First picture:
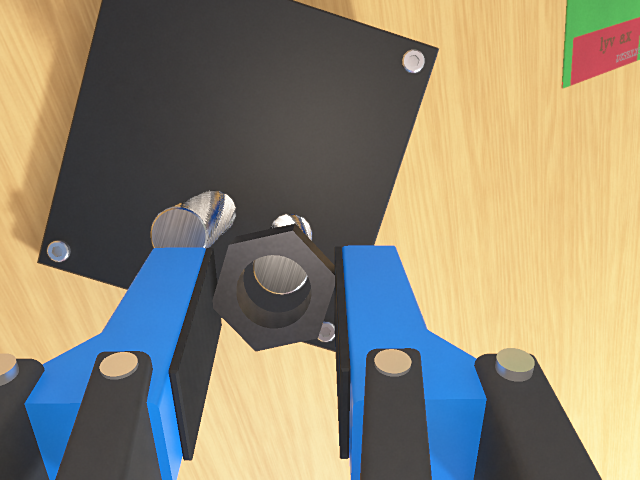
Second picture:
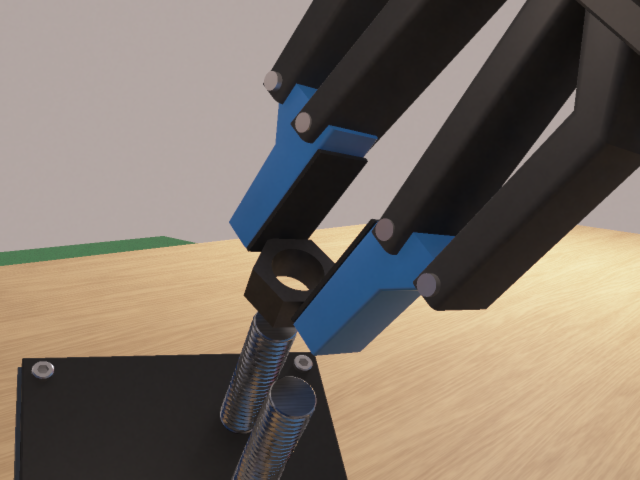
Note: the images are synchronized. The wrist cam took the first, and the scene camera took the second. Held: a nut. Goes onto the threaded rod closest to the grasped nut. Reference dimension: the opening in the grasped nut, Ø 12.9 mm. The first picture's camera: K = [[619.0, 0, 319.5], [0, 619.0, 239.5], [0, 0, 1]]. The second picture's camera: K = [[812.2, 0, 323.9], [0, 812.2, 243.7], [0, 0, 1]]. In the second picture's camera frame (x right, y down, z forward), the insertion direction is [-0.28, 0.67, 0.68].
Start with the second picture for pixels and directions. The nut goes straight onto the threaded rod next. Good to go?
Yes. It's lined up and straight, so slide it straight on.
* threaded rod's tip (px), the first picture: [281, 267]
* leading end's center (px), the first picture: [277, 279]
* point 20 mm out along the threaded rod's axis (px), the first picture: [274, 290]
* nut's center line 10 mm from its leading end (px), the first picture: [273, 291]
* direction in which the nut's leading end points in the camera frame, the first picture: [0.00, -0.15, 0.99]
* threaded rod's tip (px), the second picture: [276, 322]
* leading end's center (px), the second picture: [287, 296]
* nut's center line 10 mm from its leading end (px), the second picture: [297, 269]
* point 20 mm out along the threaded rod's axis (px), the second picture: [296, 271]
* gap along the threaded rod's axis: 10 mm
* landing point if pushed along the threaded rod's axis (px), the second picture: [276, 322]
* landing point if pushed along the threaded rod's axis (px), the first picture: [281, 268]
